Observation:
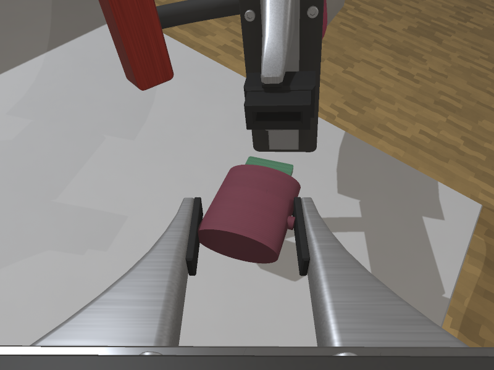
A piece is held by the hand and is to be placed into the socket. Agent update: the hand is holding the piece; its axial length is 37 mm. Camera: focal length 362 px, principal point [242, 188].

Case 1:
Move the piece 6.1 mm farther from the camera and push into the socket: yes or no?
No. That move goes the wrong way. Tilt the piece's back end 10° right, pivoting on its tip. Twist it 5° counterclockwise, as seen from its back end. Move the piece 6.1 mm closer to the camera. Then slide it straight in.
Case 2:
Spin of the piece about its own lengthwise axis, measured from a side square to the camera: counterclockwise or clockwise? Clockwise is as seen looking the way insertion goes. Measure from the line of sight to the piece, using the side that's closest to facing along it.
counterclockwise
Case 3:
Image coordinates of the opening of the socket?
[277, 117]
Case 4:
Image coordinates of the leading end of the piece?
[271, 163]
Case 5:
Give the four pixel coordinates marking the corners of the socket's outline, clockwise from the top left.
[254, 113], [300, 113], [300, 122], [255, 122]
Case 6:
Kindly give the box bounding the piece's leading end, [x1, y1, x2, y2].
[250, 156, 292, 170]
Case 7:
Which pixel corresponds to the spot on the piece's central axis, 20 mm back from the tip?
[253, 203]
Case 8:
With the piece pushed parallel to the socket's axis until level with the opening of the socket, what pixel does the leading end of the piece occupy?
[275, 131]
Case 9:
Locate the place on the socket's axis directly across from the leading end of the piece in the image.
[272, 149]
